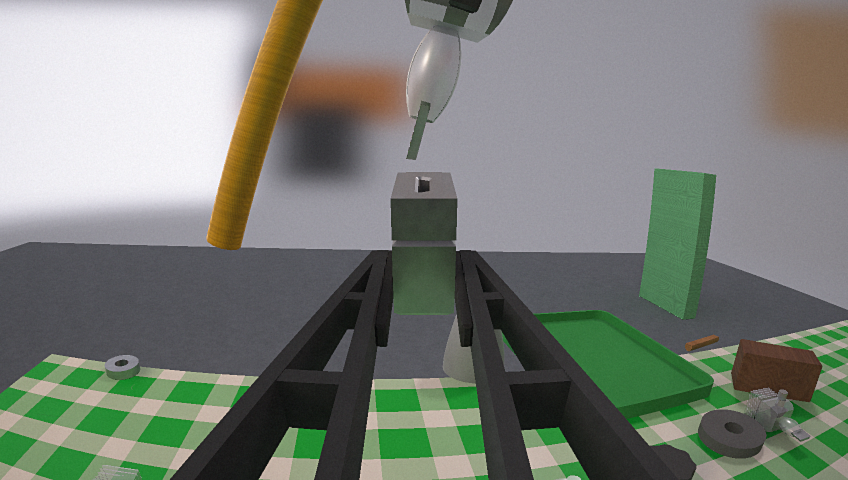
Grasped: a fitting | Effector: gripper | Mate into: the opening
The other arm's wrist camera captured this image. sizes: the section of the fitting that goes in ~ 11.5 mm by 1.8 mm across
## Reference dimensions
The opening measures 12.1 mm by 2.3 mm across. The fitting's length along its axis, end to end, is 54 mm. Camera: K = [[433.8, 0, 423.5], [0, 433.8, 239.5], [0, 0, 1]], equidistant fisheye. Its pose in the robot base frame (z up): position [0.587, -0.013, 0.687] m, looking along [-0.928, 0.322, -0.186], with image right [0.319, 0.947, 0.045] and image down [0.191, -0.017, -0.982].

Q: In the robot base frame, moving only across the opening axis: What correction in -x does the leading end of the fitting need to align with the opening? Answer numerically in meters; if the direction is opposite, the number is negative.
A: 0.003
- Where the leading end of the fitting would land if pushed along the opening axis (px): (412, 188)
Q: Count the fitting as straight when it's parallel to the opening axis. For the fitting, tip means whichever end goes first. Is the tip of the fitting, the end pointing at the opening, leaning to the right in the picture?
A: No
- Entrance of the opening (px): (423, 183)
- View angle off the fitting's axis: 80°
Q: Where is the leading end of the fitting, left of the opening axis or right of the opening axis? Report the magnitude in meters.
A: 0.002 m left
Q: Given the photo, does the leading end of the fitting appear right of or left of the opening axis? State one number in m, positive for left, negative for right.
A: 0.002
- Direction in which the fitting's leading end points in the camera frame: [-0.26, 0.90, 0.36]
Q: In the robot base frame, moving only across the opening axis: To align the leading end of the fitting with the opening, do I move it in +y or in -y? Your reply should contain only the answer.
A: +y
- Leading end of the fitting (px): (411, 154)
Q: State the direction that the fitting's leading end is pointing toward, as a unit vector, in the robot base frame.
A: [-0.24, -0.14, -0.96]
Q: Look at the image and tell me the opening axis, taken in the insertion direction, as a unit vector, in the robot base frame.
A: [-0.16, 0.10, -0.98]
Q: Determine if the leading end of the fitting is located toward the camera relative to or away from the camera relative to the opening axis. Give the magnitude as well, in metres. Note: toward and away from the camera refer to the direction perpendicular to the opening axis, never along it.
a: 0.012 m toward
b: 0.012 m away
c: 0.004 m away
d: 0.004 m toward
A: d
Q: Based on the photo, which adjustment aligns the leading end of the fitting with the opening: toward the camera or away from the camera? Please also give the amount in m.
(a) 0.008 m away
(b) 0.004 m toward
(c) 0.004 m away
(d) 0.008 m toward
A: c
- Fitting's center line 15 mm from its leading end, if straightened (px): (411, 73)
